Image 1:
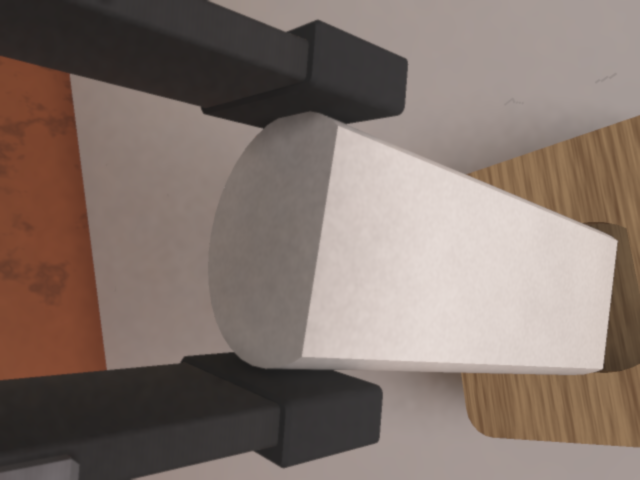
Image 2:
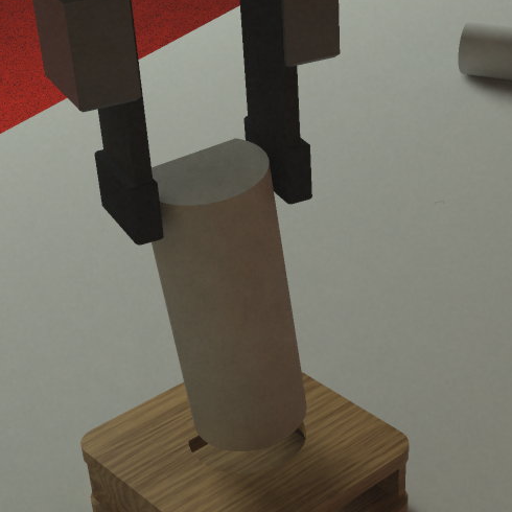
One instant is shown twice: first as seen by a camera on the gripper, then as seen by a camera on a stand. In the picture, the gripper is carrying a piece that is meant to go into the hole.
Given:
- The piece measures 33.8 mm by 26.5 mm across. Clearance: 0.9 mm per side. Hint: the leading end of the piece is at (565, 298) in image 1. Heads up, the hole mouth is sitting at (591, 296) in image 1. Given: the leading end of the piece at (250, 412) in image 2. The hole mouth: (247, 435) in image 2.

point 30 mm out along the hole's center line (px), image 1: (528, 297)
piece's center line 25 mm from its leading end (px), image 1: (507, 286)
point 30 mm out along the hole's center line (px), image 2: (240, 353)
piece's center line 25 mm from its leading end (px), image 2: (237, 346)
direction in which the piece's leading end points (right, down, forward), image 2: [0.08, 0.77, 0.63]
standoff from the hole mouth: 9.6 mm
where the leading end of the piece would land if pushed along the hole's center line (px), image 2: (252, 437)
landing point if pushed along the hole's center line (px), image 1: (583, 298)
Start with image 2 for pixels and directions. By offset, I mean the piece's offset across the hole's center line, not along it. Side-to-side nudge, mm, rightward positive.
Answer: -1.3 mm
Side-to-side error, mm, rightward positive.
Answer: 1.3 mm
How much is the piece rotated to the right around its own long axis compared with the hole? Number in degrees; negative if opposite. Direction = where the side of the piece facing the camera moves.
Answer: -14.4
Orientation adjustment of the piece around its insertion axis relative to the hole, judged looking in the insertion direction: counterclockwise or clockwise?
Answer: counterclockwise
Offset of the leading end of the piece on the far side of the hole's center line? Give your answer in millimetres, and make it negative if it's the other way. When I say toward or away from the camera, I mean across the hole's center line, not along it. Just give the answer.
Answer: -1.3
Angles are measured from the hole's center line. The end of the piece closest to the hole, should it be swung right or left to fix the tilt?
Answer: It should be swung left.
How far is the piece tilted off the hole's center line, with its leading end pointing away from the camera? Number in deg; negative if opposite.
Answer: 3.8
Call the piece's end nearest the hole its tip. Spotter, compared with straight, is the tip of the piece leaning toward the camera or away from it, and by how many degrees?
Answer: Away from the camera, 3.8°
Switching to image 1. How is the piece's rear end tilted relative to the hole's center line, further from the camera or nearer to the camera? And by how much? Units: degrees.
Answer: 0.8° further
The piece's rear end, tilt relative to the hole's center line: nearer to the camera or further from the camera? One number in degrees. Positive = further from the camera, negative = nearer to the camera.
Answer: 0.8
